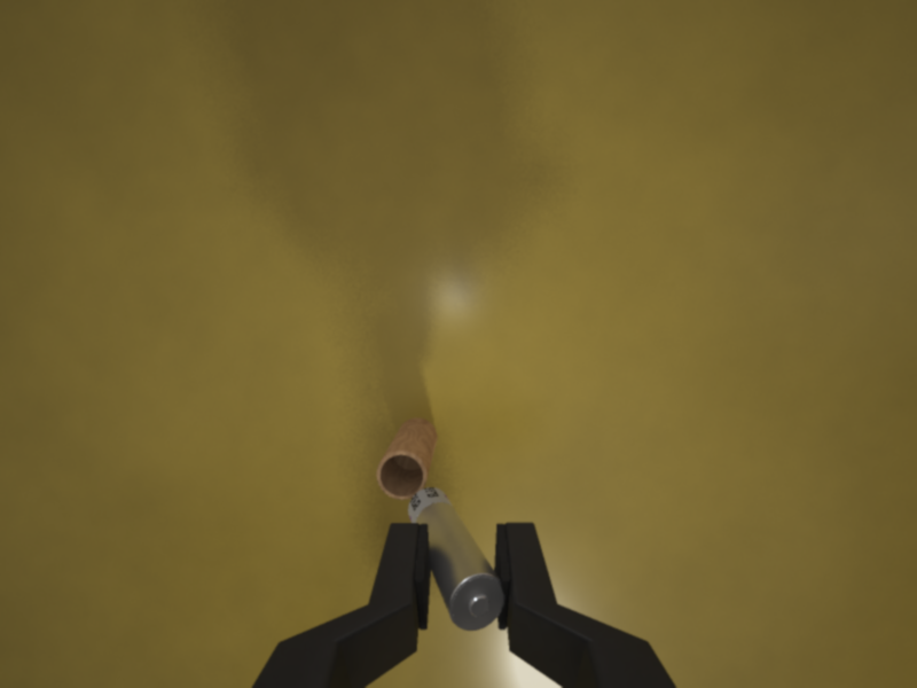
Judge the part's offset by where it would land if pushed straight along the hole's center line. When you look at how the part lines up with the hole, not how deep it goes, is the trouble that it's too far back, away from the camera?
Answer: Yes

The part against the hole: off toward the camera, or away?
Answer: away

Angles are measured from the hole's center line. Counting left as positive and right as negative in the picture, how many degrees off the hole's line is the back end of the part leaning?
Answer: -19°

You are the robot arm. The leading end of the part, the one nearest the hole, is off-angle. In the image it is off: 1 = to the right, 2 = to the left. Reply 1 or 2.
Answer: 2

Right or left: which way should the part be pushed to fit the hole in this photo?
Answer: It should be pushed to the left.

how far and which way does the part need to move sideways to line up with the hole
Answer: 12 mm left
